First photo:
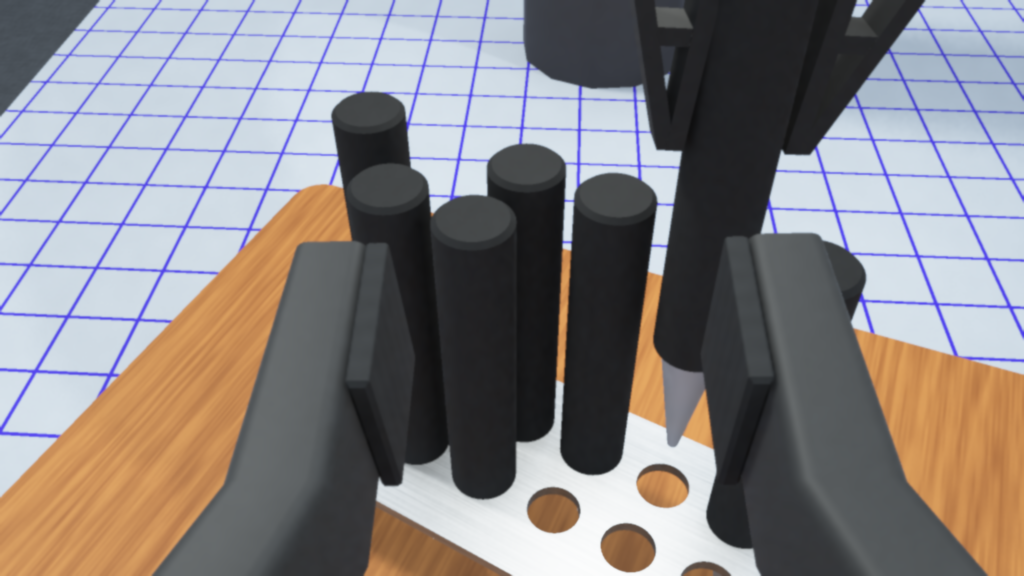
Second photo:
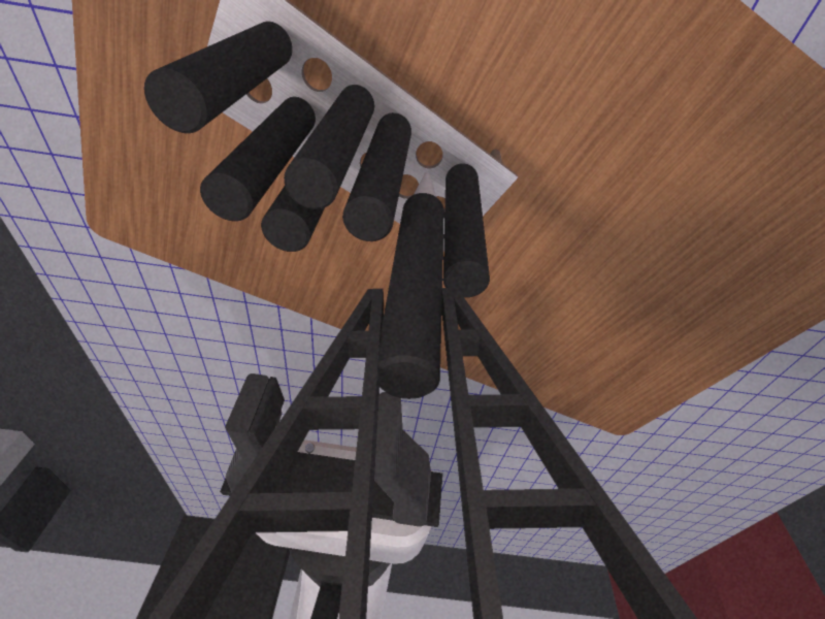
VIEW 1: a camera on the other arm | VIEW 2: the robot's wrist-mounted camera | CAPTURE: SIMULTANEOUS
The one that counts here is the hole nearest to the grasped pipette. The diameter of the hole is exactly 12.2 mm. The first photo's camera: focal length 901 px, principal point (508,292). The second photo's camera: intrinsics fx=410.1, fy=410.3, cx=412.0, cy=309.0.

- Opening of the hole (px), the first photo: (662,485)
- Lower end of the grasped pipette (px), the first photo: (672,443)
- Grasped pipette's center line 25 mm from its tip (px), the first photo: (687,365)
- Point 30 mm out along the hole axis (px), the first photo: (679,402)
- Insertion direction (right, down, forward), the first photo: [0.01, 0.72, 0.69]
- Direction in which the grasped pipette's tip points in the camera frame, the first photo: [0.01, 0.72, 0.69]
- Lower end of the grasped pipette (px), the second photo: (427,174)
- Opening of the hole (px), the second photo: (429,155)
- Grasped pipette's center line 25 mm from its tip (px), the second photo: (424,203)
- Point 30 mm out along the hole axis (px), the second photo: (426,185)
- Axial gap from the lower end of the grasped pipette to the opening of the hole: 17.6 mm
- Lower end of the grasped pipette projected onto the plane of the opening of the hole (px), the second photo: (428,157)
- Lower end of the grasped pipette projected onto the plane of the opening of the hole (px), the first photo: (663,489)
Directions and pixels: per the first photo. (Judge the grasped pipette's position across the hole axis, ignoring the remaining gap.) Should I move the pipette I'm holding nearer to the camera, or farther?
I should move it farther.
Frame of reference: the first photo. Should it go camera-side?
No.
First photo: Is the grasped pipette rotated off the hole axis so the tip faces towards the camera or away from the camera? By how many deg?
0 deg
